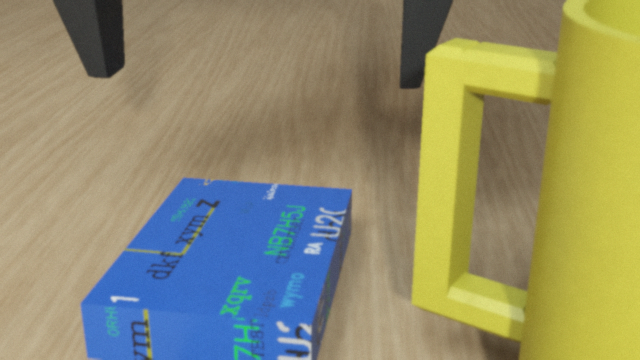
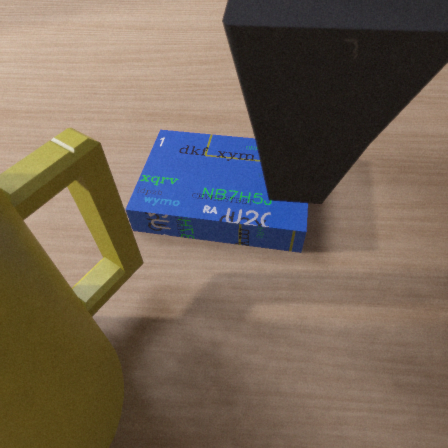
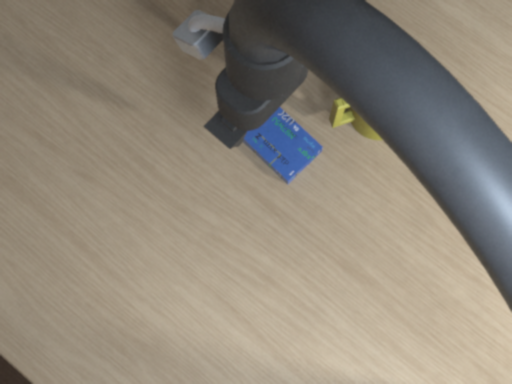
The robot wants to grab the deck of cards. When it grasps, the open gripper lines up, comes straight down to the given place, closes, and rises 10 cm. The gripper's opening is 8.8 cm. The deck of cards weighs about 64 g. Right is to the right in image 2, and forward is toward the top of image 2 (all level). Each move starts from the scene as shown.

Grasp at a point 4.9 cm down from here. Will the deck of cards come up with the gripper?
Yes

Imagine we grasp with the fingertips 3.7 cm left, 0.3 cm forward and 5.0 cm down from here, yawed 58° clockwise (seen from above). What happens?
A finger hits the deck of cards on the way in.

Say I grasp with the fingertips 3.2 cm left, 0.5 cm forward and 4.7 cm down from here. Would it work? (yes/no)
yes

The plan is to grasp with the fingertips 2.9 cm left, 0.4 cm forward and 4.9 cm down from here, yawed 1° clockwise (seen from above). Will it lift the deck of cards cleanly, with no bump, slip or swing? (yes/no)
yes

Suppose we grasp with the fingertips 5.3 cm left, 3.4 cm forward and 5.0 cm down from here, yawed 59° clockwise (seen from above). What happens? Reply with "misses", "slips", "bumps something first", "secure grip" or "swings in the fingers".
slips

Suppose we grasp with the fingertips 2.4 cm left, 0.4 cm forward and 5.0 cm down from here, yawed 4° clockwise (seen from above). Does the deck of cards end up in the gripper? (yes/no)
yes

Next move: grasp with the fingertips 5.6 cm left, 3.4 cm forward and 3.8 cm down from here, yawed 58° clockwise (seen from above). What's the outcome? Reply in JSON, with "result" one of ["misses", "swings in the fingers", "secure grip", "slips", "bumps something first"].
{"result": "misses"}

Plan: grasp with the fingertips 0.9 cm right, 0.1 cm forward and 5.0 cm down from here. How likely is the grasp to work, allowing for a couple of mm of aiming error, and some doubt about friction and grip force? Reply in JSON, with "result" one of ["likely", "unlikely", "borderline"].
{"result": "likely"}

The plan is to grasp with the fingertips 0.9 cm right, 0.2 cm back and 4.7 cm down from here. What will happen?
It's held firmly, and lifts cleanly.

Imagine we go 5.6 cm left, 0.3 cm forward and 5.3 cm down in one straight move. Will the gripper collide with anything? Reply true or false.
true

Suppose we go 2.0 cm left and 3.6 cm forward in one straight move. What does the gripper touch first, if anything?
Nothing
